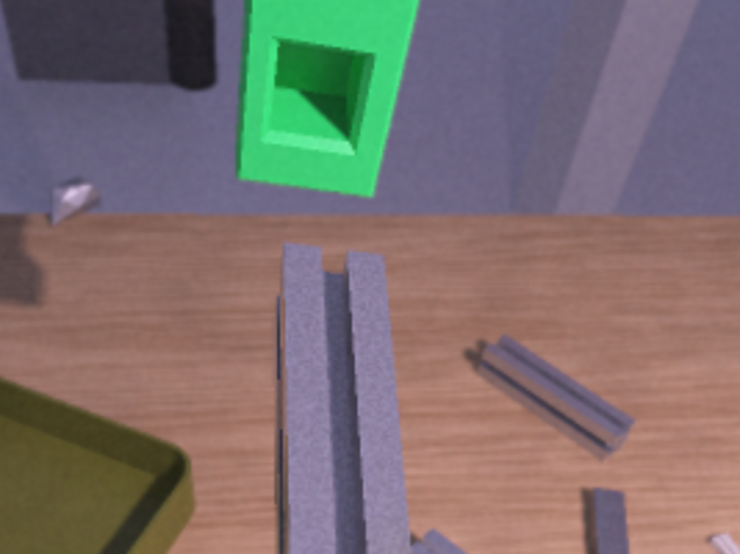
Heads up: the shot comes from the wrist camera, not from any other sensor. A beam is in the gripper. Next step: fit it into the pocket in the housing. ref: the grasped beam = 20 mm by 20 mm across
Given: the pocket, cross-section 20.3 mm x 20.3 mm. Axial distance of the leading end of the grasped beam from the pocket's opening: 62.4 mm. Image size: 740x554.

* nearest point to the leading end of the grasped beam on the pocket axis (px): (325, 289)
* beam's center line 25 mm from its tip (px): (330, 383)
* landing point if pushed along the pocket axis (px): (316, 100)
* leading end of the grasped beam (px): (325, 289)
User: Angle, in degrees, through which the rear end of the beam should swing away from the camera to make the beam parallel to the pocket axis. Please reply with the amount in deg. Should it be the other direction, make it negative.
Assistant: 0.0
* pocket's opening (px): (315, 99)
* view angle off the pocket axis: 31.5 degrees
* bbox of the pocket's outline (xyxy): [269, 46, 366, 146]
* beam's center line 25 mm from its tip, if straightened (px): (330, 383)
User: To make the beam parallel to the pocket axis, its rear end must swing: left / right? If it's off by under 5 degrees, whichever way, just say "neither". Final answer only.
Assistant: neither
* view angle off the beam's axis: 42.0 degrees
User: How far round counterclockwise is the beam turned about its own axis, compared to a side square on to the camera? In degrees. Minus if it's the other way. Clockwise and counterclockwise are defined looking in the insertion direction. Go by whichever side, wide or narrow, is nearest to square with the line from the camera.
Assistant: -11.8
